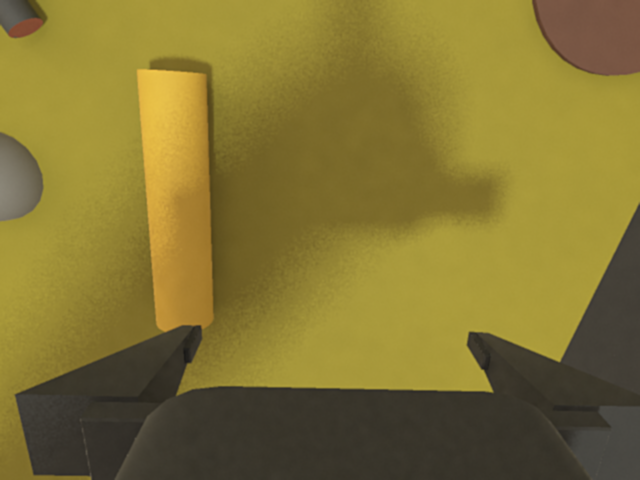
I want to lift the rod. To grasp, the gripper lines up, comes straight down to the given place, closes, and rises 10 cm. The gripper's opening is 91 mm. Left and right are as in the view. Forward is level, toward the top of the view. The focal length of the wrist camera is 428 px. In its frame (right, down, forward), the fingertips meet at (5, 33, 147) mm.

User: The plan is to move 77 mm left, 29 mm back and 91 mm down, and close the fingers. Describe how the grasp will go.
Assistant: It's held firmly, and lifts cleanly.

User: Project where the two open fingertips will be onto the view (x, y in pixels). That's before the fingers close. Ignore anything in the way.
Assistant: (108, 292) and (271, 296)
